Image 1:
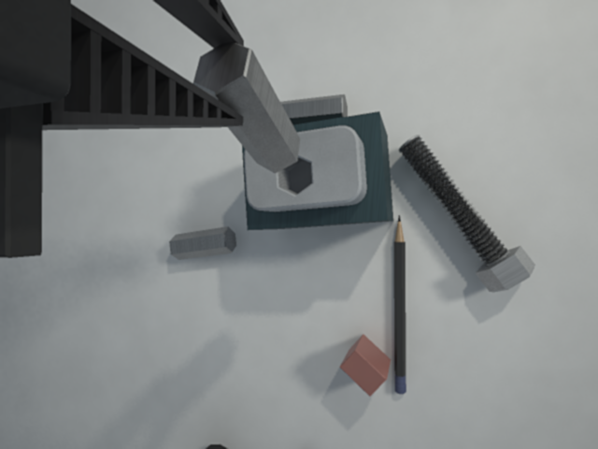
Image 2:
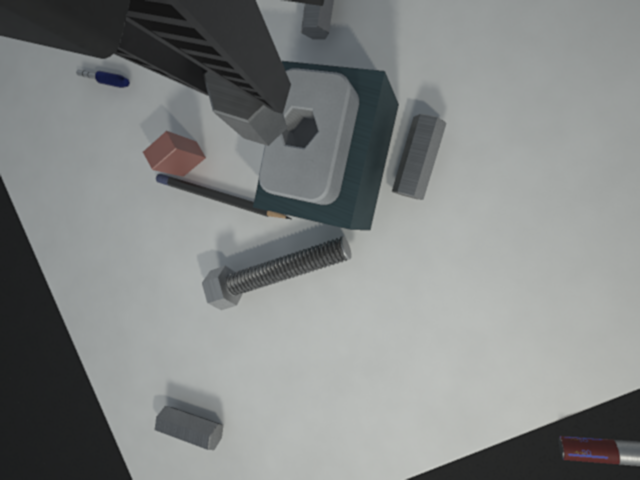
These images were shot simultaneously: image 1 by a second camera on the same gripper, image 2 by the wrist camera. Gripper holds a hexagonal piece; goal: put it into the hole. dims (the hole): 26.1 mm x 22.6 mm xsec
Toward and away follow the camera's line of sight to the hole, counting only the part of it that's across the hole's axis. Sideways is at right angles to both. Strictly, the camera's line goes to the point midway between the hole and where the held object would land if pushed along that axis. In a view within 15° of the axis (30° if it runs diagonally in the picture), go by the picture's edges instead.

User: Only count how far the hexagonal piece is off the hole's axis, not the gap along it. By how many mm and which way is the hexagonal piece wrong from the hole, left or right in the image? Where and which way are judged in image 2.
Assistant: 2 mm right
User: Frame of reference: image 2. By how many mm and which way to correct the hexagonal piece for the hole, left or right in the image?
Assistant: 2 mm left
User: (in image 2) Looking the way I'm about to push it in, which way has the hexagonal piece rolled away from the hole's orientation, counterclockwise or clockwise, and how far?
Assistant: Clockwise, 5°.
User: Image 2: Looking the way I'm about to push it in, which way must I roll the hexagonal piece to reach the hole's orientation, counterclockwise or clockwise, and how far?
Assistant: Counterclockwise, 5°.
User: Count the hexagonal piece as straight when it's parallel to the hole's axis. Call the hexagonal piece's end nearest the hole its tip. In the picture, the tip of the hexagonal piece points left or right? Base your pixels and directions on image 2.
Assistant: left
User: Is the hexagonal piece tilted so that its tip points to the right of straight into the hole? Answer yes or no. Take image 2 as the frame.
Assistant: no
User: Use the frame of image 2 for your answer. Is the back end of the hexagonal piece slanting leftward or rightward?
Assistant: It slants rightward.
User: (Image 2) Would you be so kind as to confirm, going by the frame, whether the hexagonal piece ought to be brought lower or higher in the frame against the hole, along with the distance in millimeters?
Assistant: Higher, 10 mm
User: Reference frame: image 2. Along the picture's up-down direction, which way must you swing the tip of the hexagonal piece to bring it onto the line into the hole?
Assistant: Downward
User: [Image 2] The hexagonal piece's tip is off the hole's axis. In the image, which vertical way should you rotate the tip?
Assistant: Down
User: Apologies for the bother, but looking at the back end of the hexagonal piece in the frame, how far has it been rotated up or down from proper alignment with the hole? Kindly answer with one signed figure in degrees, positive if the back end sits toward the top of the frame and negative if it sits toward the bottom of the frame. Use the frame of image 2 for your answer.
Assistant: -5°
